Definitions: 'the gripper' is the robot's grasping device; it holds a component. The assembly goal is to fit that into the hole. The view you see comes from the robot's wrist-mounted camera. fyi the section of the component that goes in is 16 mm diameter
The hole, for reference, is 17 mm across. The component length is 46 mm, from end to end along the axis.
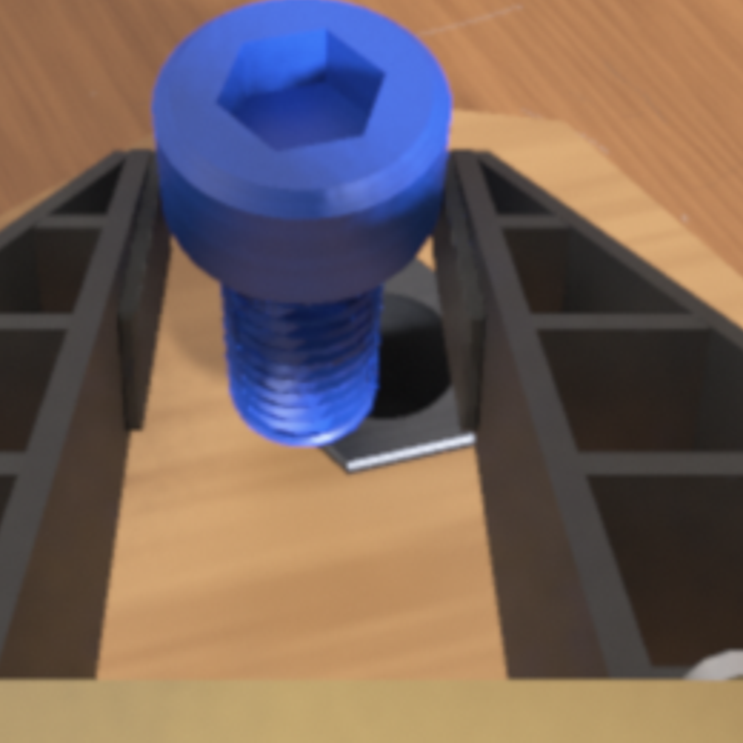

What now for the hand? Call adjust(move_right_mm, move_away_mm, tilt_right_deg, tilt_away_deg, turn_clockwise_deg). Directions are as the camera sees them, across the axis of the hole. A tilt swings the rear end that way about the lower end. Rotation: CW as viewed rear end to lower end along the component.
adjust(8.9, 7.2, -1, 0, 0)
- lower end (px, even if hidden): (301, 385)
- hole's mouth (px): (383, 354)
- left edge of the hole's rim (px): (307, 354)
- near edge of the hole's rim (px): (384, 420)
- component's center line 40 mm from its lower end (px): (301, 134)
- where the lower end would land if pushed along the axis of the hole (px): (302, 409)
